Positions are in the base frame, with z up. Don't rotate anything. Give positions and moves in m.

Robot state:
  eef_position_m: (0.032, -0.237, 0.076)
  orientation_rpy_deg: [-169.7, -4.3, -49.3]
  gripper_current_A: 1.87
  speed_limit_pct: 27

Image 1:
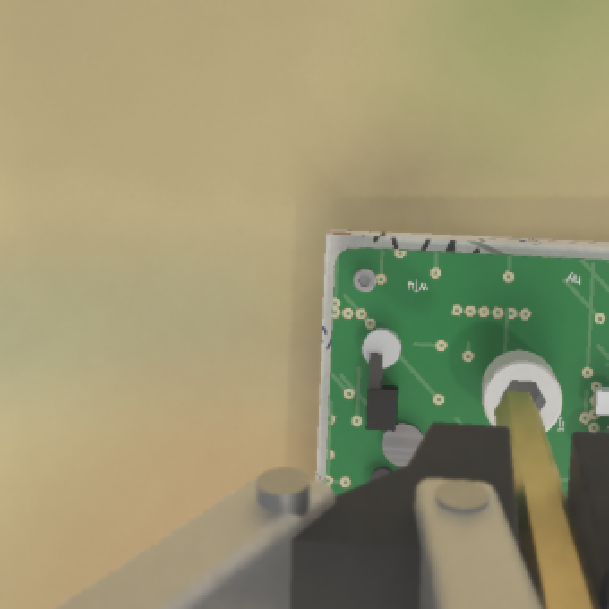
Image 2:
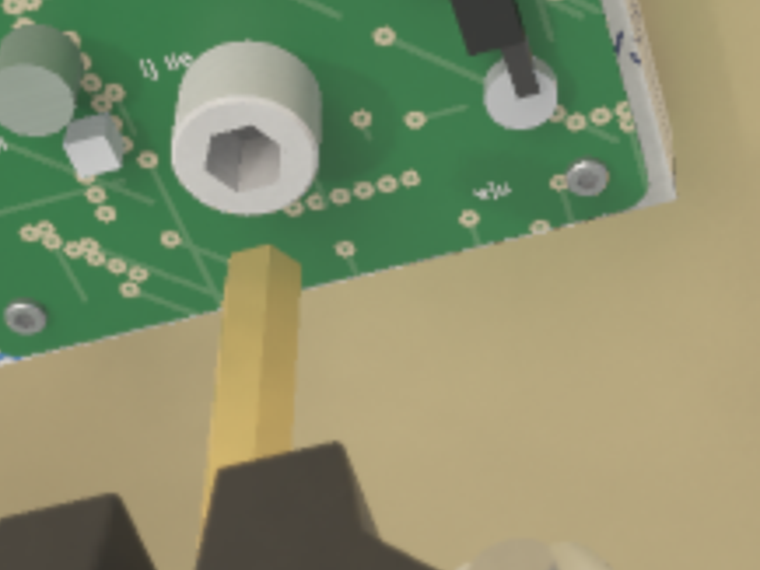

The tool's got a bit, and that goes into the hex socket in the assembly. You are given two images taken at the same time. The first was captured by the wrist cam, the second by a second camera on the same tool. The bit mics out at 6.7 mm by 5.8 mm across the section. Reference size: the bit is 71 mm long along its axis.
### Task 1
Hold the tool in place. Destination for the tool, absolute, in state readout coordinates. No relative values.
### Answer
(0.032, -0.237, 0.076)
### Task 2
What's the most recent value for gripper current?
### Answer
1.87 A
